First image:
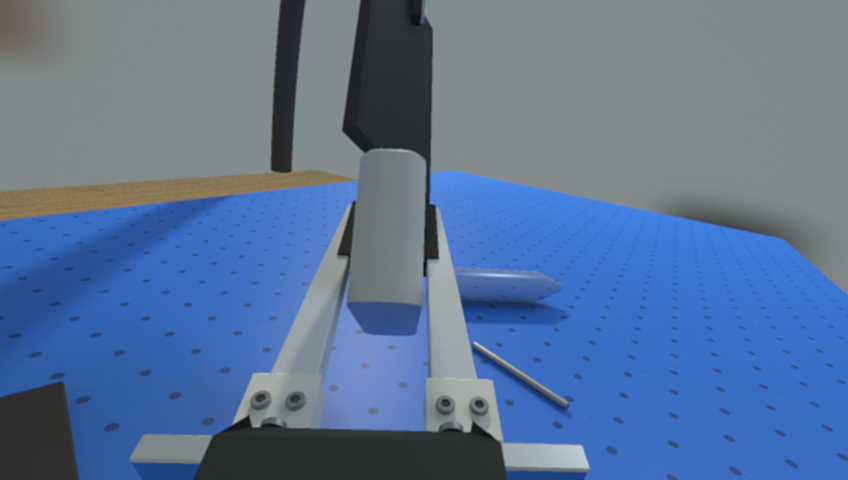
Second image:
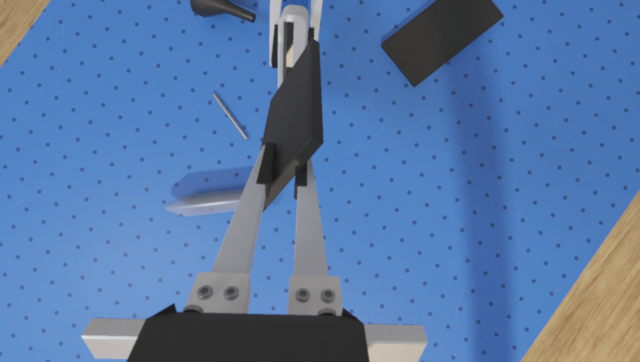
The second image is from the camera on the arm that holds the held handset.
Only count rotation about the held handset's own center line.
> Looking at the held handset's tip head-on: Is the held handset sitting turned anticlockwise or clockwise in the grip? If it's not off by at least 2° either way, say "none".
Anticlockwise
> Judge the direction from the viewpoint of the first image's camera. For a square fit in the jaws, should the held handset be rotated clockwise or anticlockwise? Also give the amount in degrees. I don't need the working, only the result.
30.2° clockwise
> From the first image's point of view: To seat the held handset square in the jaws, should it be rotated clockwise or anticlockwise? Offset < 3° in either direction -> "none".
Clockwise
